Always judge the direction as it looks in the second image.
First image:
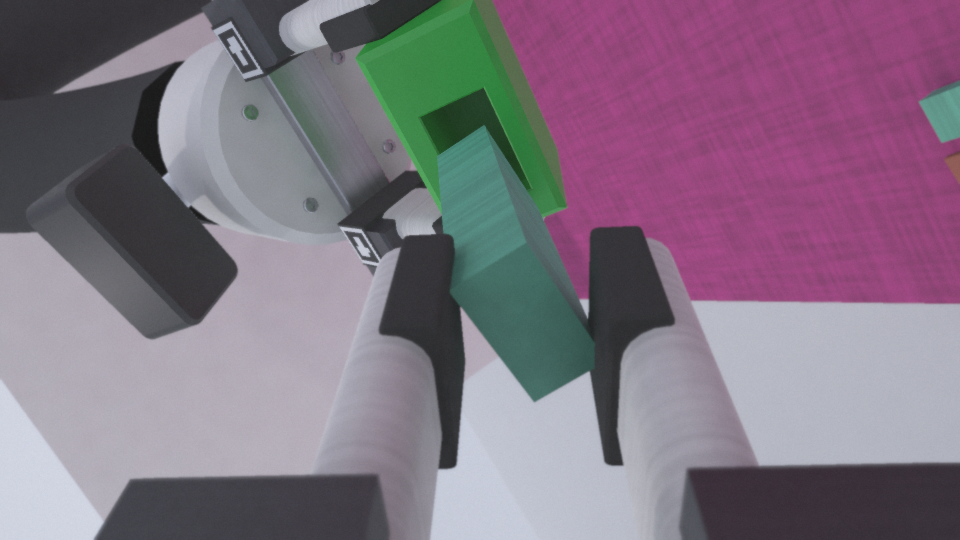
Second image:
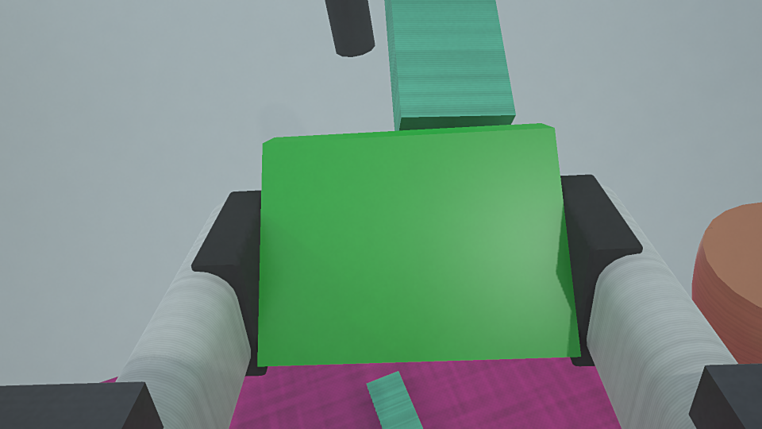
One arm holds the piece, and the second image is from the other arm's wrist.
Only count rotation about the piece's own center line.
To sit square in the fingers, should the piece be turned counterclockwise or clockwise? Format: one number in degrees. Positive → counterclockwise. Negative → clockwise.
29

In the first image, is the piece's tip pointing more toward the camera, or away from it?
Away
